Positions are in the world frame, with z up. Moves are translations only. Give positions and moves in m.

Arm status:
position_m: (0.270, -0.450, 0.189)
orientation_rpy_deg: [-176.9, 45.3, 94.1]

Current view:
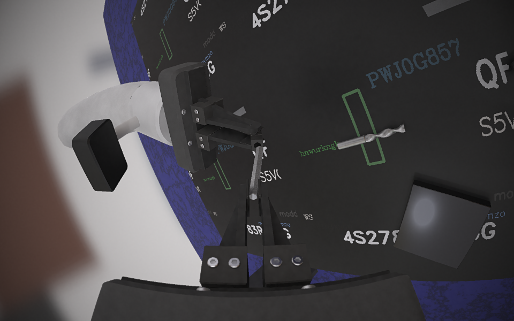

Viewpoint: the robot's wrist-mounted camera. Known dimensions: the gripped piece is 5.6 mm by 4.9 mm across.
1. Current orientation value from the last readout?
[-176.9, 45.3, 94.1]
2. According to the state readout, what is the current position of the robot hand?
(0.270, -0.450, 0.189)
